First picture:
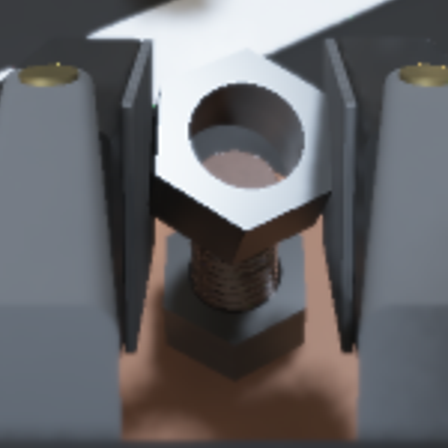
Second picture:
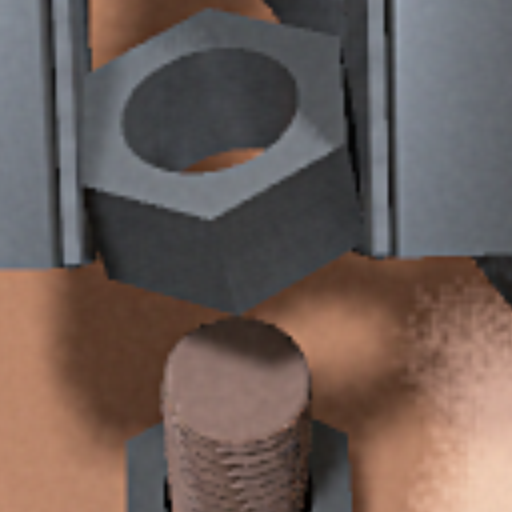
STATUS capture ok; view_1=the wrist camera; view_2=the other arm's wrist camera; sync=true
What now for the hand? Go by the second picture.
Tilt the grasped hex nut's top 10 deg right and 10 deg to the near side, pivoting on its lower end. Move the grasped hex nut 6.0 mm to the near side. Then push it straight on.
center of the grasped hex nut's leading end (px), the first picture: (231, 175)
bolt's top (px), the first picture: (234, 186)
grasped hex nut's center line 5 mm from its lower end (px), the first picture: (240, 151)
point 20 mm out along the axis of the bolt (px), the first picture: (233, 60)
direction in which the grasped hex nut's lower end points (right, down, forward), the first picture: [-0.17, 0.58, 0.79]
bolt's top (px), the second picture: (236, 376)
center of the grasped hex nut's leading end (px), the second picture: (235, 209)
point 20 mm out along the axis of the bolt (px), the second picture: (233, 197)
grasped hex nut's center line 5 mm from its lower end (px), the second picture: (220, 151)
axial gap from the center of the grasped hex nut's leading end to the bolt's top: 10.2 mm
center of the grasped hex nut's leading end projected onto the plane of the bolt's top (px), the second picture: (237, 299)
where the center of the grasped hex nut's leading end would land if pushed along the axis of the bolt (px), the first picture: (231, 235)
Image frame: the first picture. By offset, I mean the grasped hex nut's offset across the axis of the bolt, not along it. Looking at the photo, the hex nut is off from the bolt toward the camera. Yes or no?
Yes
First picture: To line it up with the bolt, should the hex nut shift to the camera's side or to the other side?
the other side
